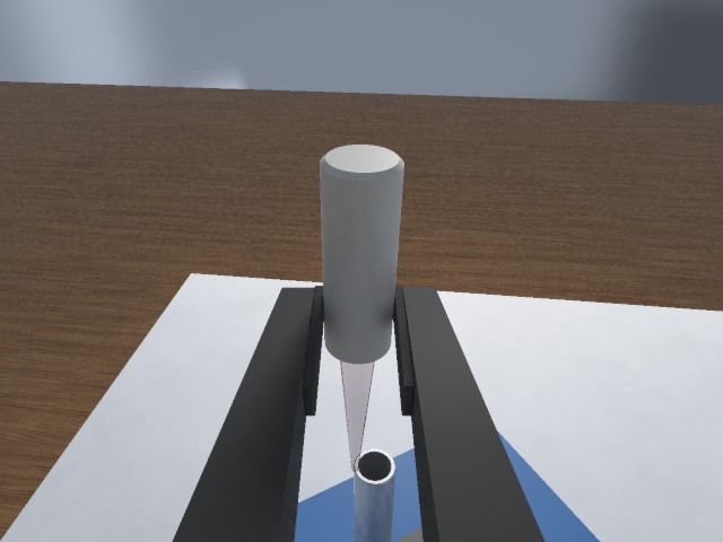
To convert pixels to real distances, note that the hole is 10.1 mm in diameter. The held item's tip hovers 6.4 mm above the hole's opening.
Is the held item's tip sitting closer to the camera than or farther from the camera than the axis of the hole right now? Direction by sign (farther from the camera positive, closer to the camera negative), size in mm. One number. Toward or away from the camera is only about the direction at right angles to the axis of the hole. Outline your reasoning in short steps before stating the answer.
Tip at (354, 469), hole at (374, 465)
Gap along the axis ≈ 6.4 mm
Pushed straight in, it lands at (354, 482)
Its miss has a component of 17.6 px closer to the camera
Scale that way ≈ 3.03 px/mm
Offset = 17.6 / 3.03 = 5.8 mm
=> -5.8
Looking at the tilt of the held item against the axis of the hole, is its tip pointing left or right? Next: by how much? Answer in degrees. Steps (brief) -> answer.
Tip at (354, 469)
50 mm back along its center line: (357, 337)
If it were straight, that would be at (353, 336)
The difference has a component of 4.1 px right
At about 4.41 px/mm, that's 4.1 / 4.41 = 0.9 mm
Its top leans asin(0.9 / 50) = 1° that way, so its tip points left
=> left, 1°
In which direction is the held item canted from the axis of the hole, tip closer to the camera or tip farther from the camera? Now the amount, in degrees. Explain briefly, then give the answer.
Tip at (354, 469)
50 mm back along its center line: (357, 337)
If it were straight, that would be at (353, 336)
The difference has a component of 1.7 px closer to the camera
At about 2.94 px/mm, that's 1.7 / 2.94 = 0.6 mm
Its top leans asin(0.6 / 50) = 1° that way, so its tip points farther from the camera
=> farther, 1°
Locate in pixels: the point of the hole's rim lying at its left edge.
(358, 465)
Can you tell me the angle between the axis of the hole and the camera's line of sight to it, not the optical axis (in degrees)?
35°
